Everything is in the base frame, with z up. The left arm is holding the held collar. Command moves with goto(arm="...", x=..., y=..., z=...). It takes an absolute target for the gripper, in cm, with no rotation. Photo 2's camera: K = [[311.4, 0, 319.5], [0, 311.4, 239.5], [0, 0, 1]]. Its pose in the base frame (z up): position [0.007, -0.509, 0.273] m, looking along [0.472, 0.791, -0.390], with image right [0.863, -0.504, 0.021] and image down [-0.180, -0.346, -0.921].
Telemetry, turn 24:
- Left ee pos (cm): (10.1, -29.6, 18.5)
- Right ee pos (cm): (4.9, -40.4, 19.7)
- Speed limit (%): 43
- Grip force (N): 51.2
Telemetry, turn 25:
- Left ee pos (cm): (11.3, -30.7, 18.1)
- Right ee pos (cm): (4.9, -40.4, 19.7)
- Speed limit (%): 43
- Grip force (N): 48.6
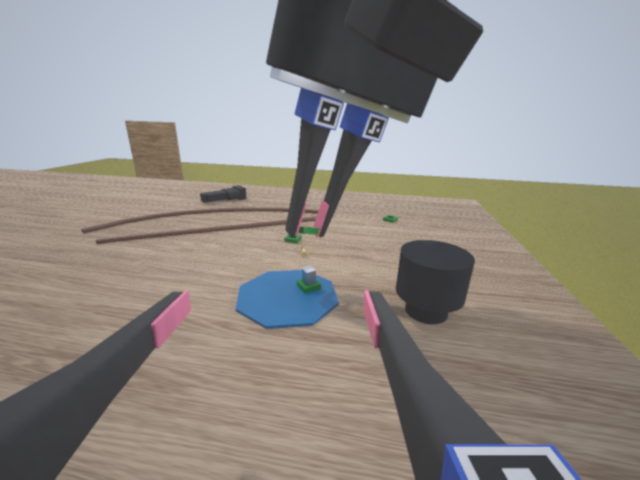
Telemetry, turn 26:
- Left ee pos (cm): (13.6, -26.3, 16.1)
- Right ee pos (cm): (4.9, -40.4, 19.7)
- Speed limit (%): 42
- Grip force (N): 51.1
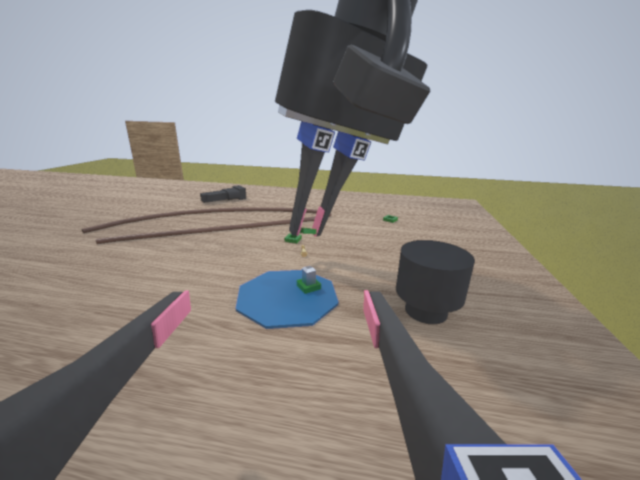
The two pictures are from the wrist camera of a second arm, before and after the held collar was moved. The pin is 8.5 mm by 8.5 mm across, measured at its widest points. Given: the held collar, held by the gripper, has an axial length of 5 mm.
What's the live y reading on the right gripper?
-40.4

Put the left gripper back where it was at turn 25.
goto(arm="left", x=11.3, y=-30.7, z=18.1)

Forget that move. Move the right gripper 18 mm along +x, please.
goto(arm="right", x=6.7, y=-40.4, z=19.7)
